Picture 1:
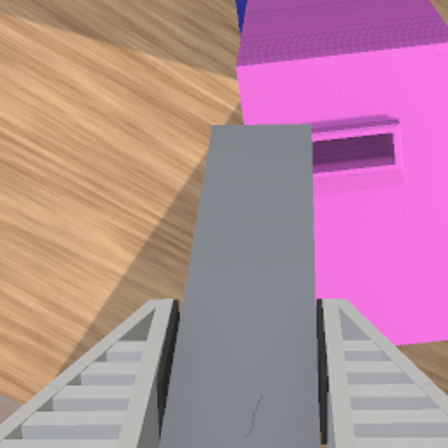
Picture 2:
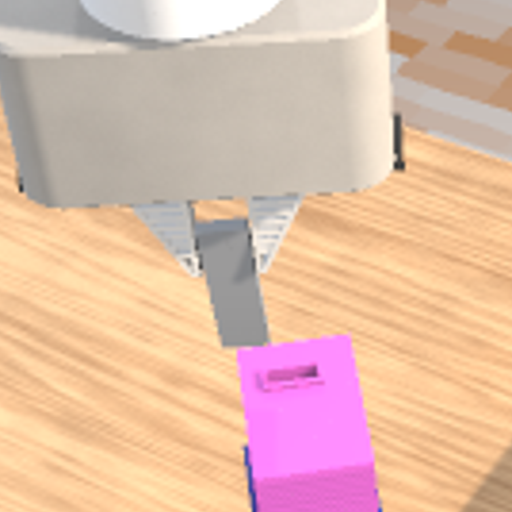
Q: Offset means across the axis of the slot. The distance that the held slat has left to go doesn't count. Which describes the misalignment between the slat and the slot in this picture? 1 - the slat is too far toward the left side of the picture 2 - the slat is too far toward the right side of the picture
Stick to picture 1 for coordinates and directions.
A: 1

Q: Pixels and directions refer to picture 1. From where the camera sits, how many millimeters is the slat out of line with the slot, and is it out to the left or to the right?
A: 14.7 mm, to the left

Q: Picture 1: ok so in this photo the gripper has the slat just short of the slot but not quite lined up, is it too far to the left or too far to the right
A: too far to the left

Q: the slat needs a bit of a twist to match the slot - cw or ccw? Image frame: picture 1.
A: ccw

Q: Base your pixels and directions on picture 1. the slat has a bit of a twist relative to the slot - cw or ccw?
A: cw

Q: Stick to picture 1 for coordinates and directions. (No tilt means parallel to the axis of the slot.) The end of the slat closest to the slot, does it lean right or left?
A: It leans right.

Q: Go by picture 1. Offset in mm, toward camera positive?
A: 8.6 mm

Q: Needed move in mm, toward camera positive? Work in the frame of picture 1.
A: -8.6 mm

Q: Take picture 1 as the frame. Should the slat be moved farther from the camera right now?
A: Yes

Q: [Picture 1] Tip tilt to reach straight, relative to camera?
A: 11° away from the camera.

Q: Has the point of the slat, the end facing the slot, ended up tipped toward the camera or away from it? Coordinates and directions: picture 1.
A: Toward the camera
